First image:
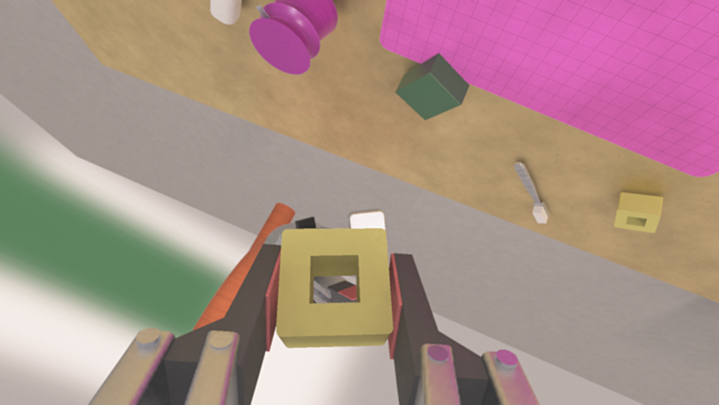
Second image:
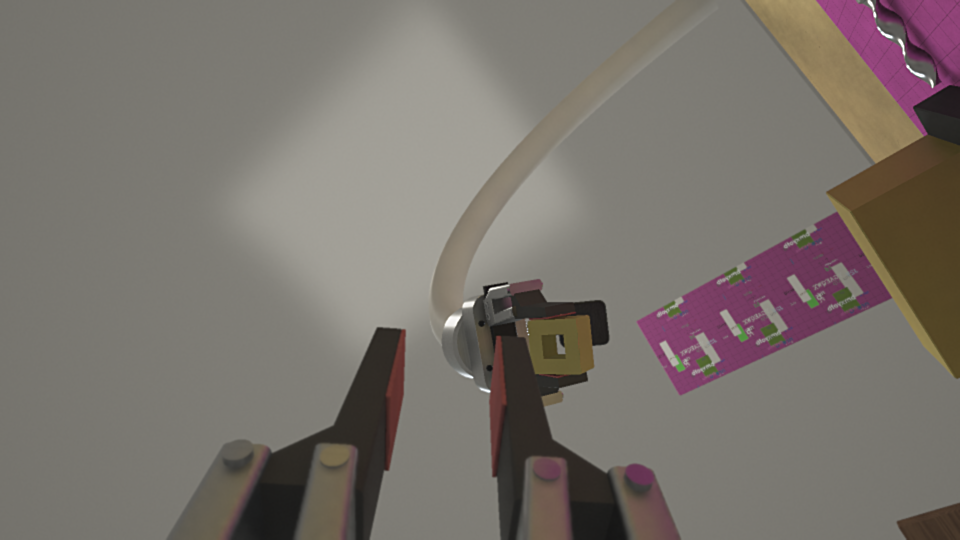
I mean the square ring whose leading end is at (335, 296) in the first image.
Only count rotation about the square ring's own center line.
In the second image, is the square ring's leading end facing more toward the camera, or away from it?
toward
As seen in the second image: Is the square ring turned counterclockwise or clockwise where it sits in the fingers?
clockwise
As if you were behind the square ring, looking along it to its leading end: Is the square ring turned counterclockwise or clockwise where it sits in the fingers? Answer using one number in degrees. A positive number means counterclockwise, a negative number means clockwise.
5
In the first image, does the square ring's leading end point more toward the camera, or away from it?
away
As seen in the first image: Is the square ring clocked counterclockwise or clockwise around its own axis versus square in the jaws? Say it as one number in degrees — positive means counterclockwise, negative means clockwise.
5
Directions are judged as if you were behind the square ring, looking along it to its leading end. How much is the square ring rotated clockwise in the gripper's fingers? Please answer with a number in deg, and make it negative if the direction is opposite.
-5
